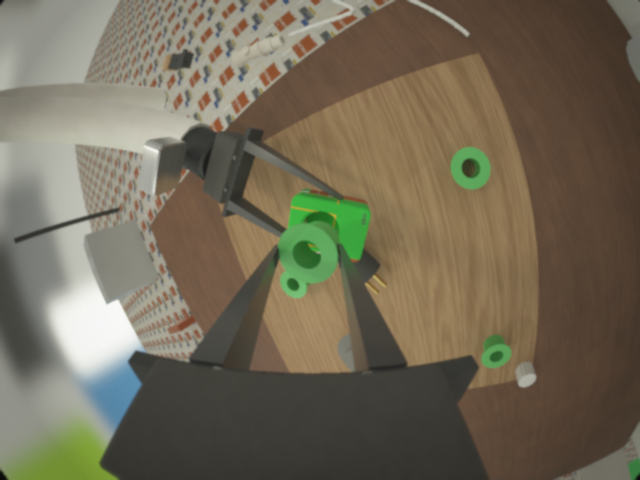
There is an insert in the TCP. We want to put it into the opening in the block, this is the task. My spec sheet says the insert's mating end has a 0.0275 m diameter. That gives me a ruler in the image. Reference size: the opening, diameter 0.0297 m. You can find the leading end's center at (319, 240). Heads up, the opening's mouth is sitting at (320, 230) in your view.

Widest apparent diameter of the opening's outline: 38 px
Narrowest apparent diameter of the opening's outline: 36 px
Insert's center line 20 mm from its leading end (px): (309, 252)
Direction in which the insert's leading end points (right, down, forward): [0.30, -0.31, 0.90]
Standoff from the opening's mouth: 28.0 mm
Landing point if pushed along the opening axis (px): (323, 228)
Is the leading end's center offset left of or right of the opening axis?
Right
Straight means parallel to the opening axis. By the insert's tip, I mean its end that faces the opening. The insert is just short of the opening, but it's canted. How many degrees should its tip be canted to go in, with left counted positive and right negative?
+11°
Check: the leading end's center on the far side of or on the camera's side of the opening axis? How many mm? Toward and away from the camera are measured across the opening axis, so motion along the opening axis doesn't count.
Camera's side, 2.5 mm
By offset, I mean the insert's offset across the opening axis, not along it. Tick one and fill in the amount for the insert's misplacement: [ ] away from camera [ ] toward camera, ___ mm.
Toward camera, 2.5 mm
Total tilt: 11 degrees
